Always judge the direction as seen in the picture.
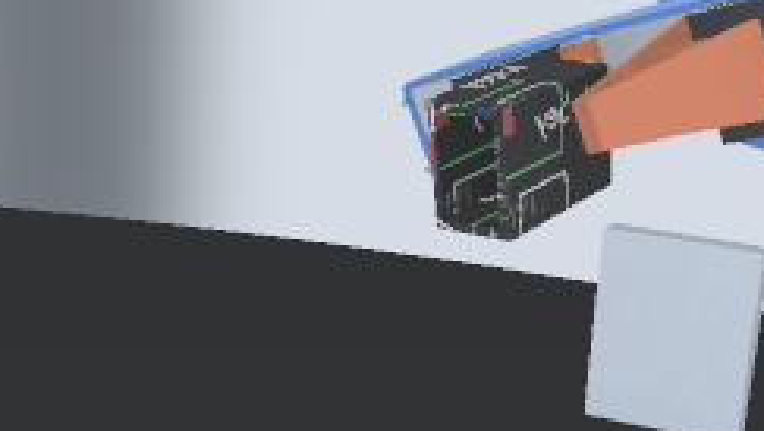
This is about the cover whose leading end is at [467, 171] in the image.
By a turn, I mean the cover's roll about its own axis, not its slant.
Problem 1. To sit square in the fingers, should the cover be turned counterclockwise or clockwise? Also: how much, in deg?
18° counterclockwise

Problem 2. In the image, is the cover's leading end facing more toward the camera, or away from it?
Toward

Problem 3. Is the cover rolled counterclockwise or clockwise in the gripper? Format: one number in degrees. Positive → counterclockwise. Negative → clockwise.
-18
